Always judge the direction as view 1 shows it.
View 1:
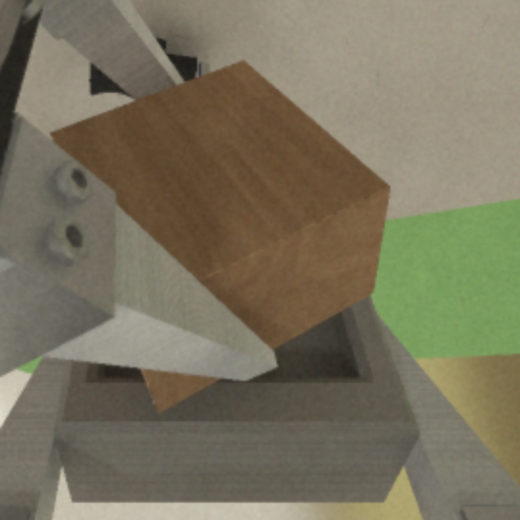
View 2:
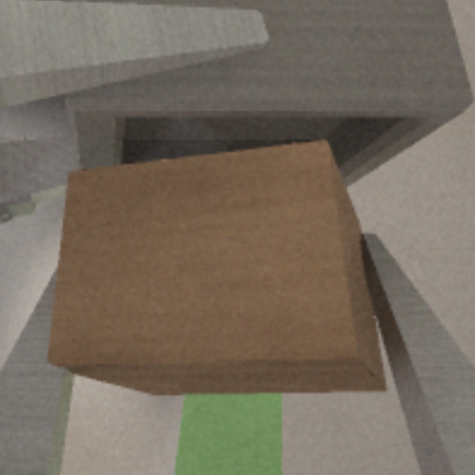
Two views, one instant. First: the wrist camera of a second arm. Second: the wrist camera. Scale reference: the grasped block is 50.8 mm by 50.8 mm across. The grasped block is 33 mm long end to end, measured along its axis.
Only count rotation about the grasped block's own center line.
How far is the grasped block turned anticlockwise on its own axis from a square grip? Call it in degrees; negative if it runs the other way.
20
